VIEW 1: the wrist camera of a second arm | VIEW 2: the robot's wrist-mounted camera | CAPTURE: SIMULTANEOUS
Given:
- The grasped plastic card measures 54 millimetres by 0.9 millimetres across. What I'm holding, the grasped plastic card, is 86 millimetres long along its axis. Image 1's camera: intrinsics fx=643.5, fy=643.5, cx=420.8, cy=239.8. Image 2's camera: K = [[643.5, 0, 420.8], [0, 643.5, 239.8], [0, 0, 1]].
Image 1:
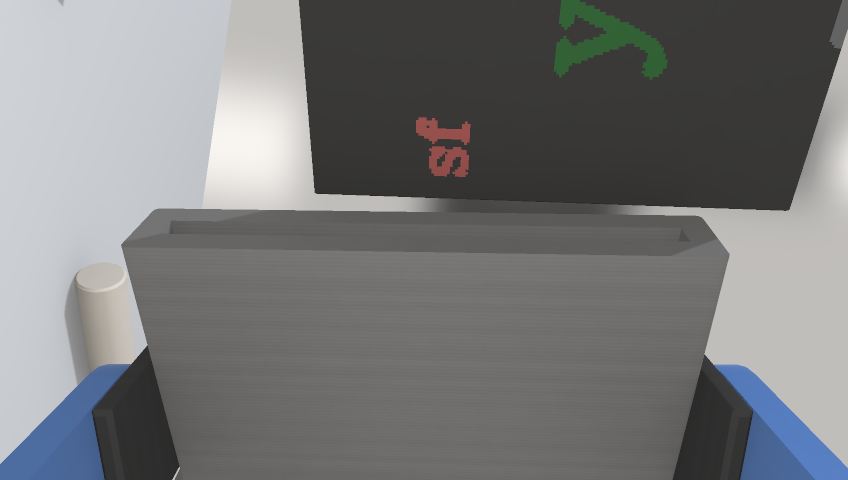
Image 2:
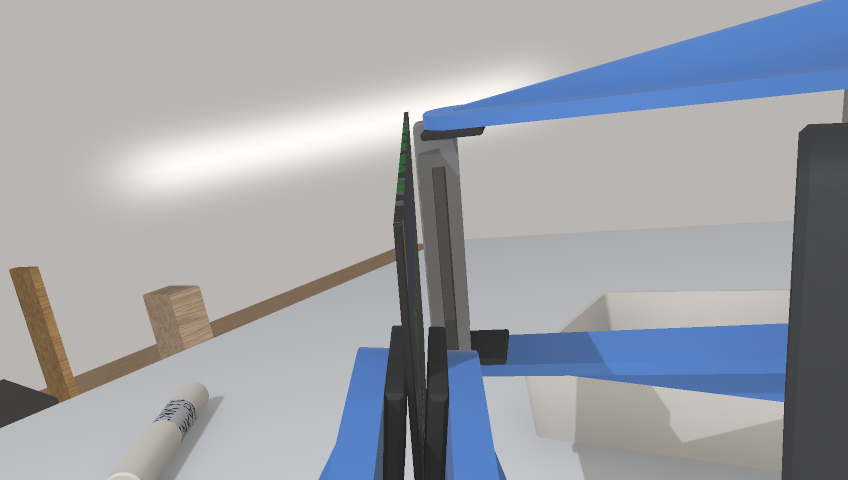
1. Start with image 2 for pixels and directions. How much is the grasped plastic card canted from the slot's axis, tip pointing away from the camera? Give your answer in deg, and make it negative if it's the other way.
+1
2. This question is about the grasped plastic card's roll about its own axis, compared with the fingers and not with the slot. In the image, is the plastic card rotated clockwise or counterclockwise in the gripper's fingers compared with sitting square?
counterclockwise
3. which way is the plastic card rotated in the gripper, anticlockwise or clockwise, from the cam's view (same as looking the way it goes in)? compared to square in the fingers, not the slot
anticlockwise
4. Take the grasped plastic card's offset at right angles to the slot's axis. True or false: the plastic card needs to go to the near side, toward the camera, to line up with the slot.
False
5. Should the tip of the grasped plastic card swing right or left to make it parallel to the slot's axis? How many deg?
1 deg right
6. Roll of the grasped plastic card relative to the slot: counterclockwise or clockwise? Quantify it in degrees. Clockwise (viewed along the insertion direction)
1 deg clockwise
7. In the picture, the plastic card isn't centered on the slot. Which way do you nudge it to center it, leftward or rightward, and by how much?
Rightward, 7.4 mm
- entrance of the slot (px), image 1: (420, 230)
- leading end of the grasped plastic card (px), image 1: (546, 201)
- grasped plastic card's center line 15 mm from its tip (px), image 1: (561, 71)
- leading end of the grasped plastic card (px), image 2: (414, 227)
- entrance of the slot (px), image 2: (447, 279)
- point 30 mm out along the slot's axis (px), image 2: (452, 338)
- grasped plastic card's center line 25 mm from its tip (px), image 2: (415, 264)
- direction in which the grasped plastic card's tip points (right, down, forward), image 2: [-0.01, -0.32, 0.95]
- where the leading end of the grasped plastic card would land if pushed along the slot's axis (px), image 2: (414, 226)
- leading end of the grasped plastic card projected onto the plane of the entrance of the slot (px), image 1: (546, 205)
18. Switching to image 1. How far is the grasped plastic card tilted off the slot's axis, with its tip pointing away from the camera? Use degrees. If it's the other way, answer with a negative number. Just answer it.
+1
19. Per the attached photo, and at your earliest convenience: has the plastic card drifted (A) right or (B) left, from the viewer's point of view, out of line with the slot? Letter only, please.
A
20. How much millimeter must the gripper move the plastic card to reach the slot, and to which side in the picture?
13.8 mm to the left
